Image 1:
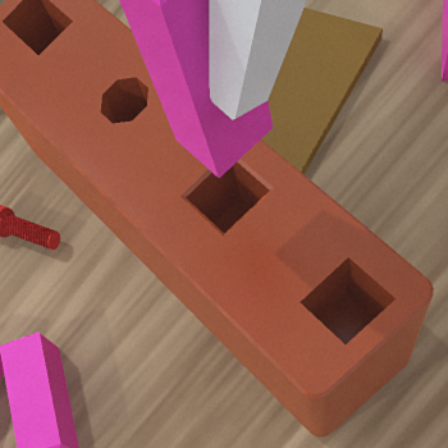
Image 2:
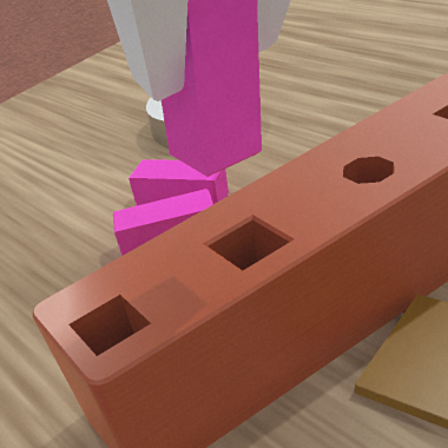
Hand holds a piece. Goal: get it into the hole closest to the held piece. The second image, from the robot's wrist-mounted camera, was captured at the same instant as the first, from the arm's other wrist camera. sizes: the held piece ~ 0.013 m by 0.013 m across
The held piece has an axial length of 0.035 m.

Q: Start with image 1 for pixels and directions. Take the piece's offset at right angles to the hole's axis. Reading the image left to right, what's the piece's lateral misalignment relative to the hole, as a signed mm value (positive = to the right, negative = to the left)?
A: +3 mm
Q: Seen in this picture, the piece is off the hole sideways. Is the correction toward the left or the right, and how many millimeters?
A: Toward the left, 3 mm
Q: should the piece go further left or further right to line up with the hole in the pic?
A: further left
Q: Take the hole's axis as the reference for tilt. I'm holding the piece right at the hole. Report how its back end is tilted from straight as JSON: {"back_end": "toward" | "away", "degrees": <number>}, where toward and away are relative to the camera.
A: {"back_end": "away", "degrees": 3}
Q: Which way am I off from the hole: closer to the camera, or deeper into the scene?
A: Closer to the camera.
